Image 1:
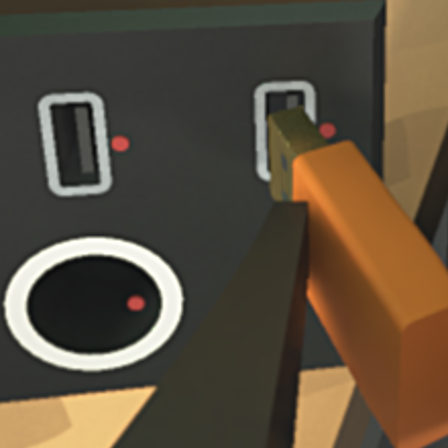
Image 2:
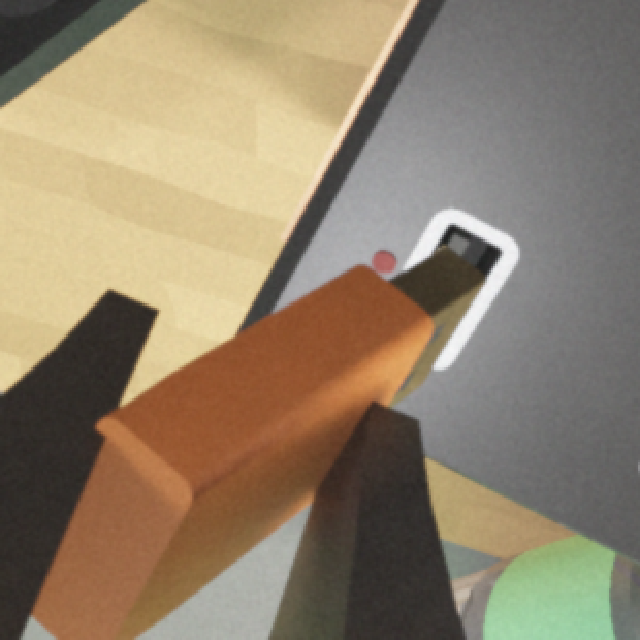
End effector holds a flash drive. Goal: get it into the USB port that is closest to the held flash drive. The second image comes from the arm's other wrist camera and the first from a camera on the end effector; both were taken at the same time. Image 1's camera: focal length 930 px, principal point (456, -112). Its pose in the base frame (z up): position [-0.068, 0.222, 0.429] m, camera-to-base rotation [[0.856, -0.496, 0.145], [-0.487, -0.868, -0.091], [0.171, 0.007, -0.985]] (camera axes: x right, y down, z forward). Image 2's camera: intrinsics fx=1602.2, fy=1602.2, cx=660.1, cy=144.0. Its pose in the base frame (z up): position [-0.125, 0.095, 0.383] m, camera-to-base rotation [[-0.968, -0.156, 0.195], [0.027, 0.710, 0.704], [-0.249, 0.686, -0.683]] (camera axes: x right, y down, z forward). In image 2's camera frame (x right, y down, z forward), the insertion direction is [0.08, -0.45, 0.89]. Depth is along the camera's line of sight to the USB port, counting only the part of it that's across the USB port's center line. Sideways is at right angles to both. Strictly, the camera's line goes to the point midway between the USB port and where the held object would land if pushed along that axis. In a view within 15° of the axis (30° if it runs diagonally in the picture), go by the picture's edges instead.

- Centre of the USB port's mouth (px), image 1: (285, 131)
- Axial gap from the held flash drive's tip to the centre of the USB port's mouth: 4 mm

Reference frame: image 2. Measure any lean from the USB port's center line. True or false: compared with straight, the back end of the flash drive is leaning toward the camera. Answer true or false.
true

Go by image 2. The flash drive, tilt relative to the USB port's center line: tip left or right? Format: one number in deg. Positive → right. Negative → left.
20

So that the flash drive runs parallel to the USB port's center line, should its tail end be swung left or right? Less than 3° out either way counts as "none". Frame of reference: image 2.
Right
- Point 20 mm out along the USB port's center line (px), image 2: (386, 444)
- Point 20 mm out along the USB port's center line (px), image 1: (285, 240)
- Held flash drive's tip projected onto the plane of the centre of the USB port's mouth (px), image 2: (443, 290)
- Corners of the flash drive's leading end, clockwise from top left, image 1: (267, 113), (301, 104), (303, 182), (269, 193)
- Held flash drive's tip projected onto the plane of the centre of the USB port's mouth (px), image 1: (285, 132)
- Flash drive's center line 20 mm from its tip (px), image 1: (351, 251)
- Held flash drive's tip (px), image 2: (434, 315)
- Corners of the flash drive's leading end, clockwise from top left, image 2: (446, 242), (490, 278), (422, 385), (380, 350)
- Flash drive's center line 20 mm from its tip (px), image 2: (286, 416)
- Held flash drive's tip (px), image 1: (285, 149)
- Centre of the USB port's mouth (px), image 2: (443, 291)
